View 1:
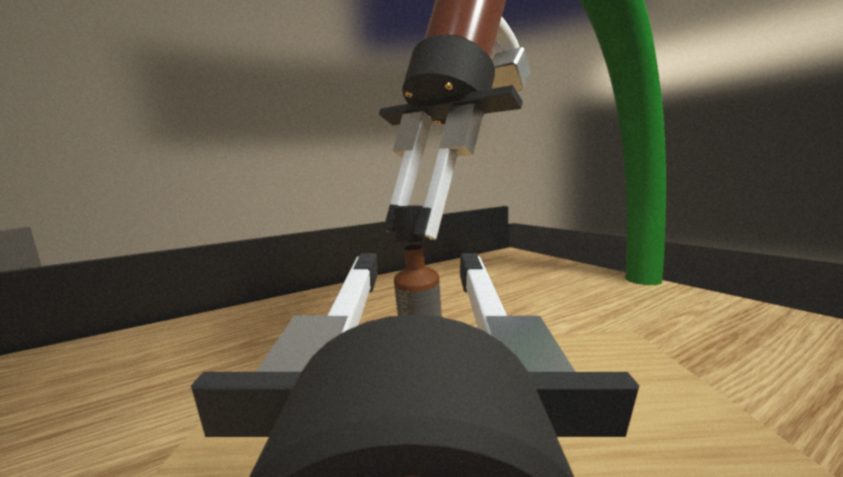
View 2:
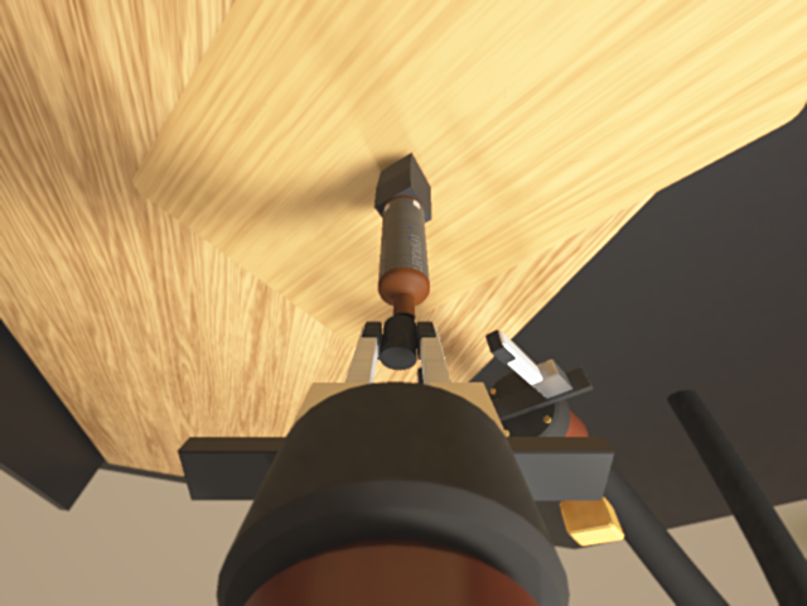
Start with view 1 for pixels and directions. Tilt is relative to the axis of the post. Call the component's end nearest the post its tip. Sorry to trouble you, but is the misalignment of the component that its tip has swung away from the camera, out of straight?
No
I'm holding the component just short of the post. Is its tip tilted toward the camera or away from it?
Toward the camera.
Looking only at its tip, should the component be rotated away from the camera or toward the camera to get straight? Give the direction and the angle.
Away from the camera, 7°
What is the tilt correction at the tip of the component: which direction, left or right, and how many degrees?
Right, 3°
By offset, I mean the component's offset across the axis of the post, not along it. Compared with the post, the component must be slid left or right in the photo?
Right
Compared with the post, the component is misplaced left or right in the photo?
Left
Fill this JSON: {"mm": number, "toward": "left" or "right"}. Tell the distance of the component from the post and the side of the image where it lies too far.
{"mm": 2.1, "toward": "left"}
